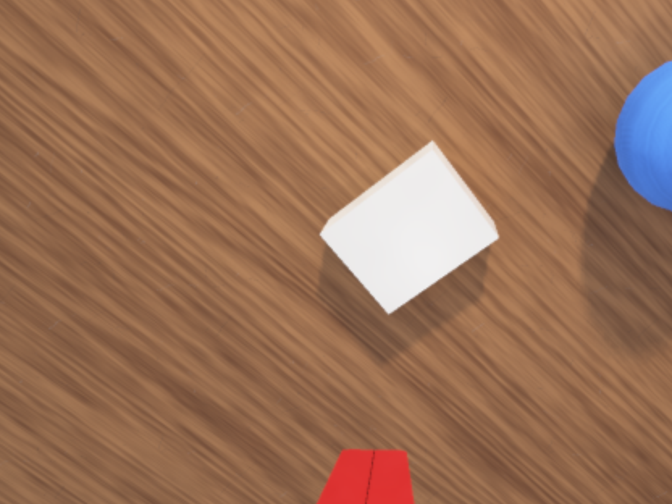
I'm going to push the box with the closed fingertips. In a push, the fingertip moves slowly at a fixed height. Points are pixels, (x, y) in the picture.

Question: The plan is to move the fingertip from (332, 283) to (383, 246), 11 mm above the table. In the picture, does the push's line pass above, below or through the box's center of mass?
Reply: Through it

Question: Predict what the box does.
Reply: It slides along with almost no turn.
